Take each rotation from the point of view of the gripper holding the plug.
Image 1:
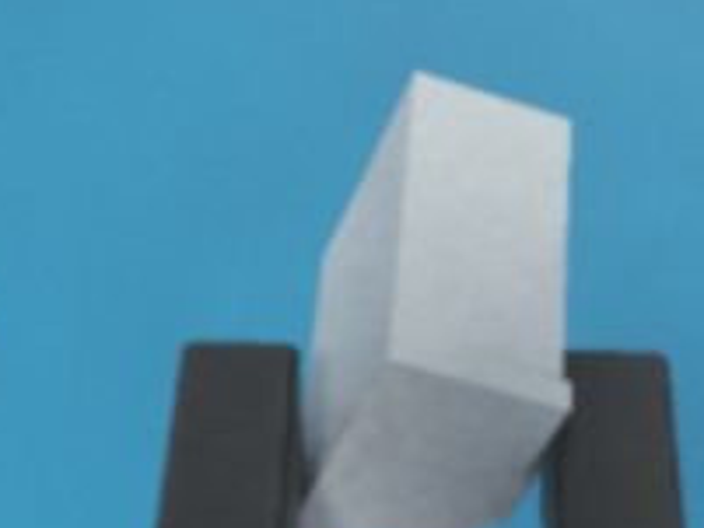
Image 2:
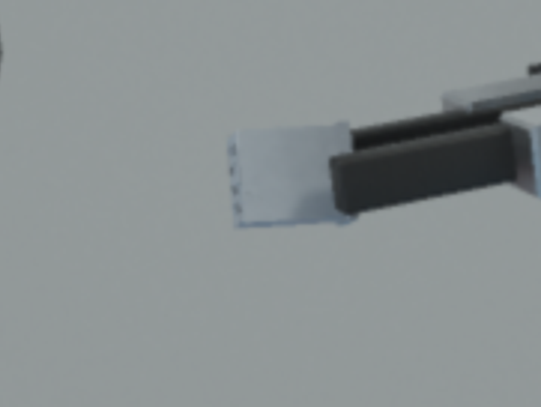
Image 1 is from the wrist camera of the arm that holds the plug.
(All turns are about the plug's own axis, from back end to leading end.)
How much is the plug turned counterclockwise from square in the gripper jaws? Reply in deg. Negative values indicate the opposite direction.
-19.2
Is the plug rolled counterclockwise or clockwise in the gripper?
Clockwise
